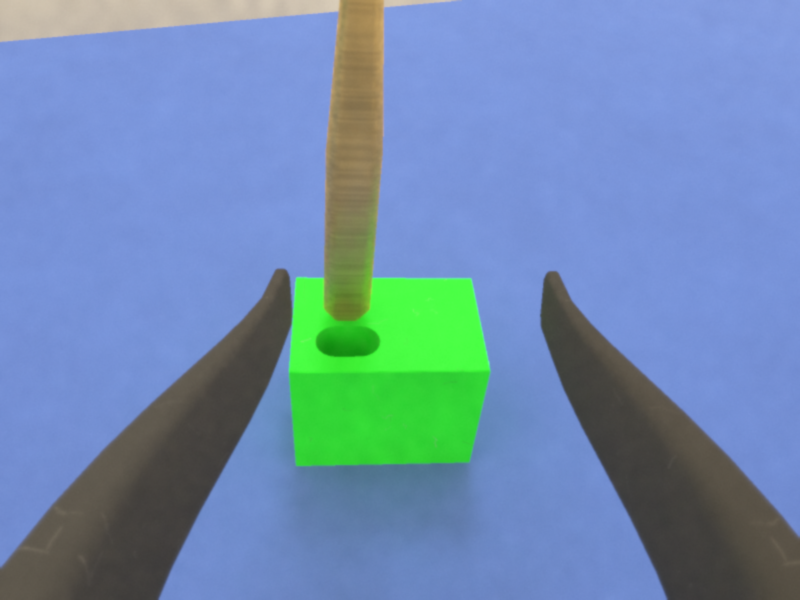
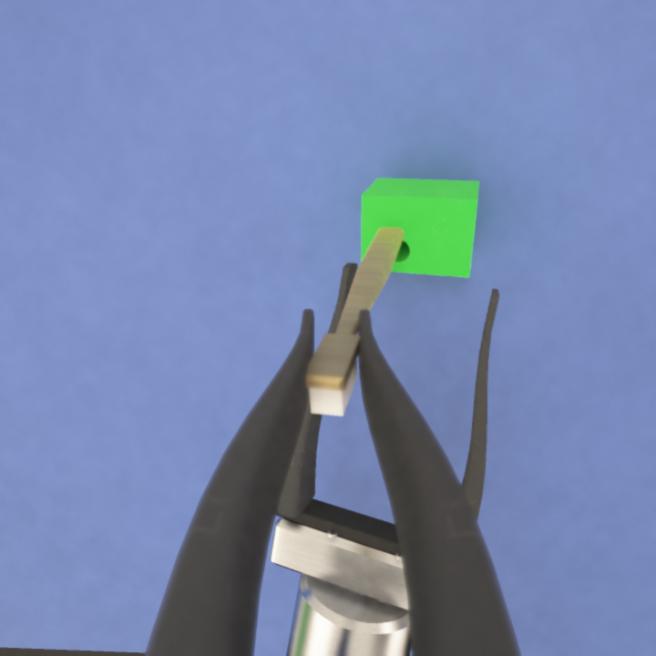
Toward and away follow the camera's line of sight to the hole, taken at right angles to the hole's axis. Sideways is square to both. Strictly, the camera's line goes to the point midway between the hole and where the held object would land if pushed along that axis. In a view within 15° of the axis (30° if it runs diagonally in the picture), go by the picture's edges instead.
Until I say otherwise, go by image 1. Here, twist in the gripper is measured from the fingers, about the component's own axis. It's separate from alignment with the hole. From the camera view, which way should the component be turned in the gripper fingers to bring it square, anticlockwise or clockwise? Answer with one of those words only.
clockwise

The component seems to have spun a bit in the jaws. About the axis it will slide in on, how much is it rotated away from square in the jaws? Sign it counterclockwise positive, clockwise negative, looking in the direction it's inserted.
3°

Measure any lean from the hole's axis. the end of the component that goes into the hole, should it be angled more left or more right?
right

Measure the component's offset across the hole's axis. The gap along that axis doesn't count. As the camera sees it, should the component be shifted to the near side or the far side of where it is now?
the near side
